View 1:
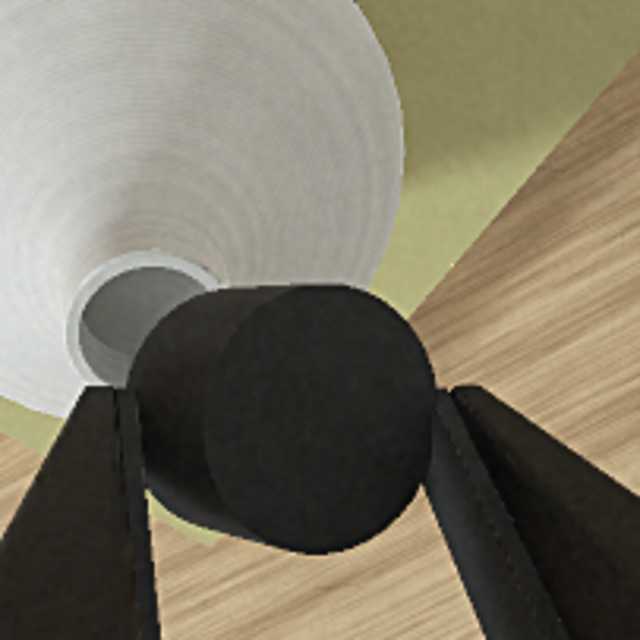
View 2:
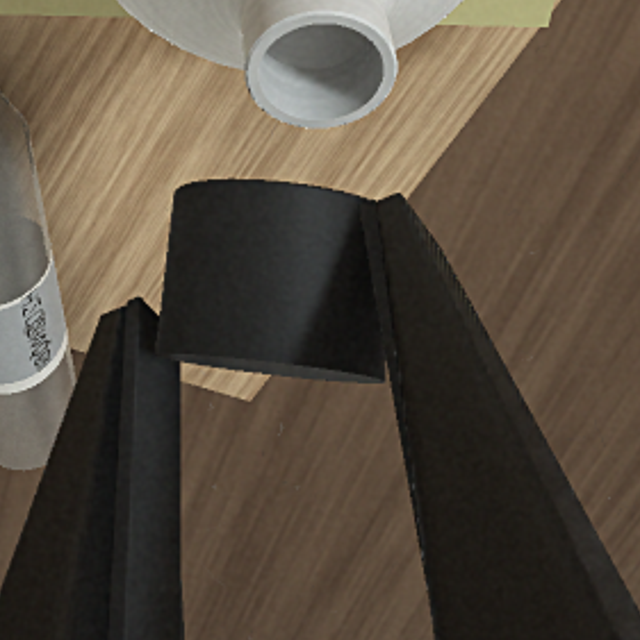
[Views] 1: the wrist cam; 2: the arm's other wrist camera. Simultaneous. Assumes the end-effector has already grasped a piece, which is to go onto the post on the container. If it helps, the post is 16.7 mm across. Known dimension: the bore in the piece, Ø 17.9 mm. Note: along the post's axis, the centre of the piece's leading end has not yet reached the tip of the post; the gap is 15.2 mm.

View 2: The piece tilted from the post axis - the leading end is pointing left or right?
Right

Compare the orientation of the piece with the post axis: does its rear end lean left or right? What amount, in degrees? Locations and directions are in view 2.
10° left

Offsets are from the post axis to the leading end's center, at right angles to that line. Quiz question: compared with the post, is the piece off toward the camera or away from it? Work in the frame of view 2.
Away from it

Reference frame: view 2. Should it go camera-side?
Yes.

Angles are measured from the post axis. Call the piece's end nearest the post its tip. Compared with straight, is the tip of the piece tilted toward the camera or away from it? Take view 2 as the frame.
The tip is tilted 32° toward the camera.

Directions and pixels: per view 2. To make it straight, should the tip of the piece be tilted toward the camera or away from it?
The tip should be tilted 32° away from the camera.

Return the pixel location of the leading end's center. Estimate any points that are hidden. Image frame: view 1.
(232, 410)

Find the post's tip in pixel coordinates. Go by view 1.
(150, 332)

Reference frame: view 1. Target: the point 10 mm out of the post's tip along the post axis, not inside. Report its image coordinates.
(156, 382)

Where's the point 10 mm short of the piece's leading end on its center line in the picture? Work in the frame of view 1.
(293, 416)

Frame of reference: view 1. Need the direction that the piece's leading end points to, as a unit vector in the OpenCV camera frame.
[-0.36, -0.09, 0.93]

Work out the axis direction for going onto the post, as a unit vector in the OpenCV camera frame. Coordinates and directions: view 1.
[0.01, -0.52, 0.85]

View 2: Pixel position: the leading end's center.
(280, 202)

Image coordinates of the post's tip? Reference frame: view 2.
(321, 73)

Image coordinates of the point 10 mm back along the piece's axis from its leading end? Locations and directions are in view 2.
(272, 312)

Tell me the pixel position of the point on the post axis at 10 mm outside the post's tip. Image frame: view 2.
(330, 139)

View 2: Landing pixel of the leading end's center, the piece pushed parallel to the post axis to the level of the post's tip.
(271, 96)

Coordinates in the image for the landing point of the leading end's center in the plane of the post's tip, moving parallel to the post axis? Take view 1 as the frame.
(216, 332)
